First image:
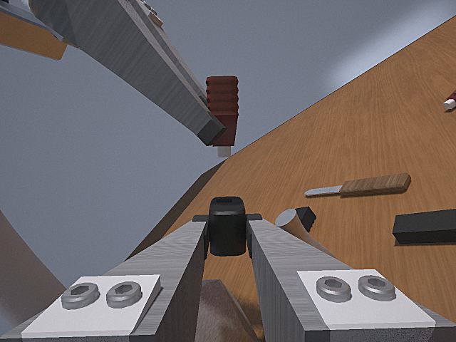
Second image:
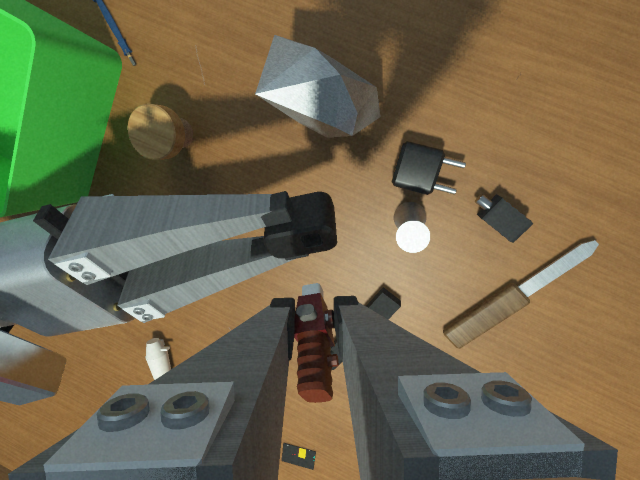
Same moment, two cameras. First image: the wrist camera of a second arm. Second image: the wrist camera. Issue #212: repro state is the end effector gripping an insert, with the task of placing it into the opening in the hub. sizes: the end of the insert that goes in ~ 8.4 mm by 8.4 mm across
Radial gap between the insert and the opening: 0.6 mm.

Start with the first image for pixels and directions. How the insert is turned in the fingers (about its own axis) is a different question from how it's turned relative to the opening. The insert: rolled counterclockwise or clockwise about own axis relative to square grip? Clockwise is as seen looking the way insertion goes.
Counterclockwise
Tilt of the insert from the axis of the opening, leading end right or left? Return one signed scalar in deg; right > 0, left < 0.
0.0
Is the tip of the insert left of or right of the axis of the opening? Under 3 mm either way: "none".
none
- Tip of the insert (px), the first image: x=223, y=156
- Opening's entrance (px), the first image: x=224, y=200
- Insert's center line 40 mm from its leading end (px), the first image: x=222, y=88
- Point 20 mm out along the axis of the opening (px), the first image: x=223, y=168
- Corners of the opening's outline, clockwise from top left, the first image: x=217, y=198, x=232, y=198, x=232, y=202, x=216, y=202
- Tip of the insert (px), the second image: x=312, y=288
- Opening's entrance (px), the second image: x=311, y=240
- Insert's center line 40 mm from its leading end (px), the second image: x=315, y=380
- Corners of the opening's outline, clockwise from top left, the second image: x=299, y=236, x=318, y=233, x=323, y=244, x=305, y=248
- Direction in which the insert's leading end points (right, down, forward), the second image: [-0.04, -0.78, 0.62]
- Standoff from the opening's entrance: 27.1 mm
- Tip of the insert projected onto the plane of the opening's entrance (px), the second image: x=311, y=241
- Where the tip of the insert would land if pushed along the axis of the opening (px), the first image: x=224, y=200
